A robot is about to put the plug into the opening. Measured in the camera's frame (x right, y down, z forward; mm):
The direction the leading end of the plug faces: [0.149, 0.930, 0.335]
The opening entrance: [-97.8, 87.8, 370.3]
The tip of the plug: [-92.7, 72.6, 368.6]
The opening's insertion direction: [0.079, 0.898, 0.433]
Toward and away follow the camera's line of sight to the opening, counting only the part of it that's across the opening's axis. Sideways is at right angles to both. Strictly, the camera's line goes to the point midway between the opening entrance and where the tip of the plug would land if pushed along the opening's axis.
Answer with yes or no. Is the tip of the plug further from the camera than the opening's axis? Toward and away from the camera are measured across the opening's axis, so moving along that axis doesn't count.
Yes
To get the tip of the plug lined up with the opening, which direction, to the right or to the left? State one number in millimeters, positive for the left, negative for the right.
+7.6
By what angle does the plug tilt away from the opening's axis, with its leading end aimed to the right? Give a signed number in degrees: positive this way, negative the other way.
+2
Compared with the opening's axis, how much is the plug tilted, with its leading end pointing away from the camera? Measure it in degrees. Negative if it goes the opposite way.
-7
